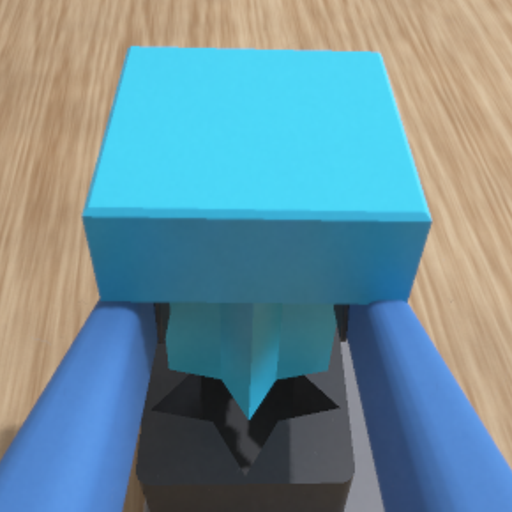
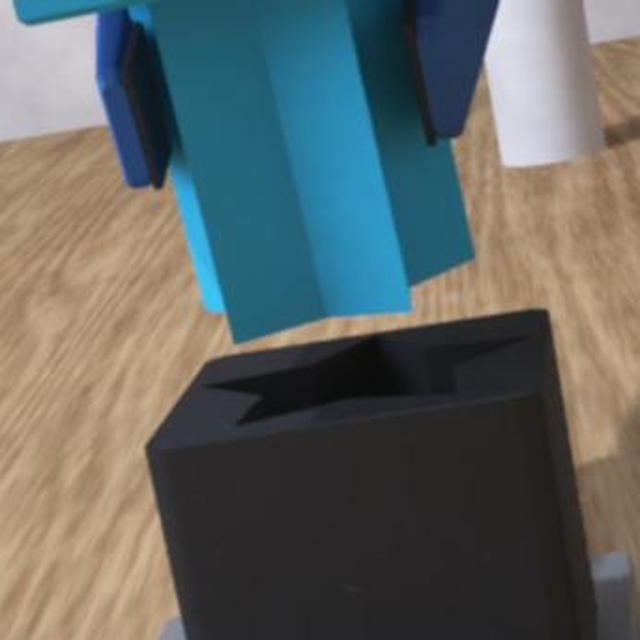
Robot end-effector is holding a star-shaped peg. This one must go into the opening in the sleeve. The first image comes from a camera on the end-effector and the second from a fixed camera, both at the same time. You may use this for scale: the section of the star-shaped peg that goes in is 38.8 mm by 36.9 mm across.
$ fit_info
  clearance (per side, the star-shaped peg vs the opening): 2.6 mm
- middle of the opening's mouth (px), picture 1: x=245, y=382
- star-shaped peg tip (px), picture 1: x=248, y=349
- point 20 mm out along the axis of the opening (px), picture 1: x=243, y=338
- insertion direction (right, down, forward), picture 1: [0.01, 0.64, 0.76]
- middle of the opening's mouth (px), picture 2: x=360, y=374
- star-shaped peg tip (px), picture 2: x=335, y=296
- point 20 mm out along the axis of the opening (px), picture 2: x=333, y=233
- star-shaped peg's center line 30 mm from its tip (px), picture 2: x=284, y=81
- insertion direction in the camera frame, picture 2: [0.16, 0.95, 0.28]
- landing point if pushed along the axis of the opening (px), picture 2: x=351, y=379
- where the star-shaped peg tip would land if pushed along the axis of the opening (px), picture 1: x=249, y=374
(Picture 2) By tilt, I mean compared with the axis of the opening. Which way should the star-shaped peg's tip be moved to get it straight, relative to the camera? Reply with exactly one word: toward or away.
toward
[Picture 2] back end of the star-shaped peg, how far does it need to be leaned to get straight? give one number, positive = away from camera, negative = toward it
+3°
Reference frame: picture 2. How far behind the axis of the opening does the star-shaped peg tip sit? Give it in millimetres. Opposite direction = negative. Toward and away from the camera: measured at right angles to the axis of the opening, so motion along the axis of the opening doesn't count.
-2.2
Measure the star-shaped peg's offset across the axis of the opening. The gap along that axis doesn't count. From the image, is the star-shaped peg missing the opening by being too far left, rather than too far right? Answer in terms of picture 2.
Yes
